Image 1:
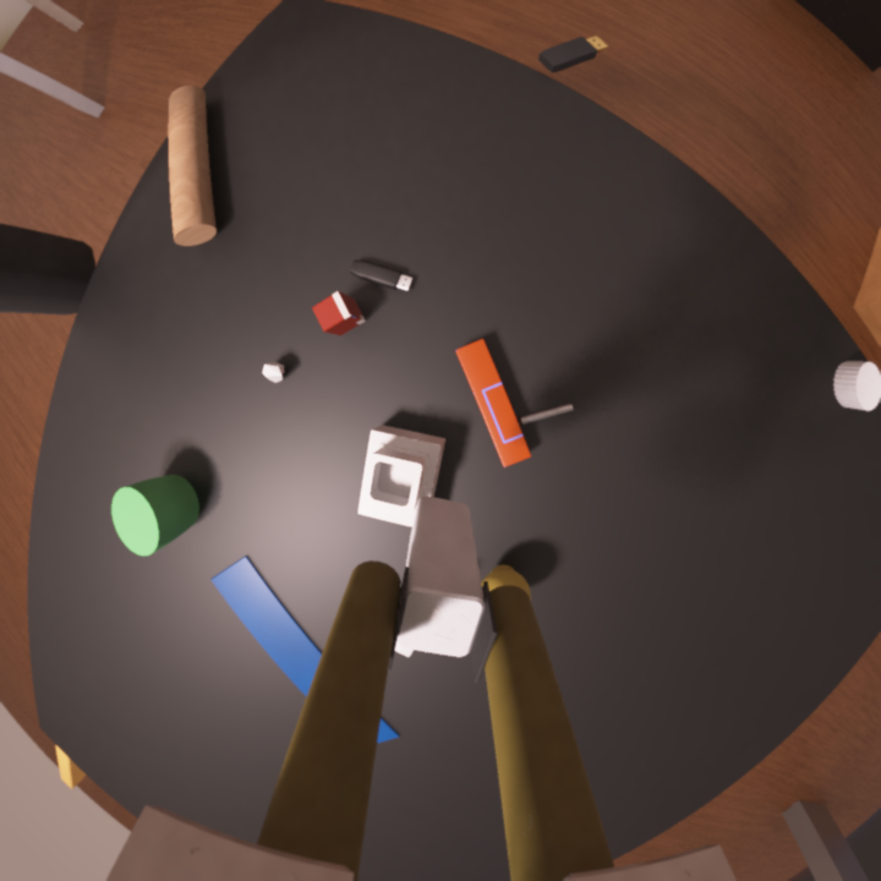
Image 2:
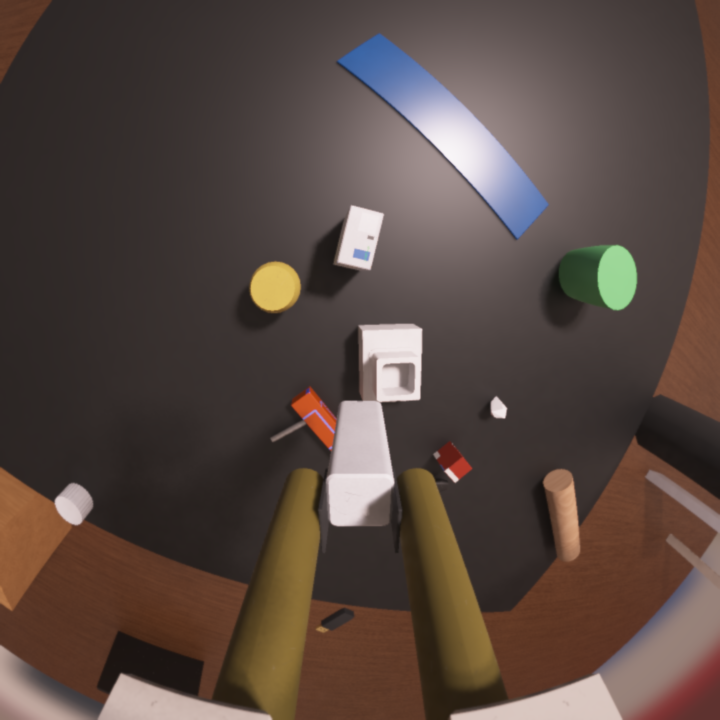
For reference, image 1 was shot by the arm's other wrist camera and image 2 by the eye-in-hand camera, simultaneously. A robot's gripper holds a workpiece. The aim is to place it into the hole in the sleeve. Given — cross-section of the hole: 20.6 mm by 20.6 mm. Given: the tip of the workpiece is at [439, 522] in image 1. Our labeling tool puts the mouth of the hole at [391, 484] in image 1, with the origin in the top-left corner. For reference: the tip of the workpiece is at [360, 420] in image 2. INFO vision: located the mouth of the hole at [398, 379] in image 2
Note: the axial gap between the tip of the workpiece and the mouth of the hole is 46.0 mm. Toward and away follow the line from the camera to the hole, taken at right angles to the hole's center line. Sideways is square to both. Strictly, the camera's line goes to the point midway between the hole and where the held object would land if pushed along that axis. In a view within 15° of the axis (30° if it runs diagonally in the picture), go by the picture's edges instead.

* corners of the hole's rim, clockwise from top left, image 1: [375, 460], [415, 469], [407, 508], [368, 498]
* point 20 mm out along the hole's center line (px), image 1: [381, 495]
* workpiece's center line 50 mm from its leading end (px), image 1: [439, 593]
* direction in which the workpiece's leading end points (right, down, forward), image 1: [0.00, -0.22, 0.98]
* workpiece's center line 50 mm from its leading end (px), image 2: [360, 476]
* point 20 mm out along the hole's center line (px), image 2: [407, 390]
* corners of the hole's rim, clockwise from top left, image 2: [381, 363], [415, 361], [414, 394], [381, 396]
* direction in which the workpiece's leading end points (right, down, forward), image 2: [0.00, -0.22, 0.98]
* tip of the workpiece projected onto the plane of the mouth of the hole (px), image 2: [350, 388]
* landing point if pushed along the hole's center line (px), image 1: [450, 490]
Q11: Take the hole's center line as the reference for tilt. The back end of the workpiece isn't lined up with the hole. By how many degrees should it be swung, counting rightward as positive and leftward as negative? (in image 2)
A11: +5.4°
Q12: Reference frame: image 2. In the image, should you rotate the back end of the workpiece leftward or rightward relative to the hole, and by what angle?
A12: Rightward, 5.4°
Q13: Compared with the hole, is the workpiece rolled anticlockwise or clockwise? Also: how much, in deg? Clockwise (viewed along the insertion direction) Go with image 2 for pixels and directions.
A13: clockwise, 1.1°
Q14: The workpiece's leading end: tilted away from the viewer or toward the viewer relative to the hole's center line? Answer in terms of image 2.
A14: away
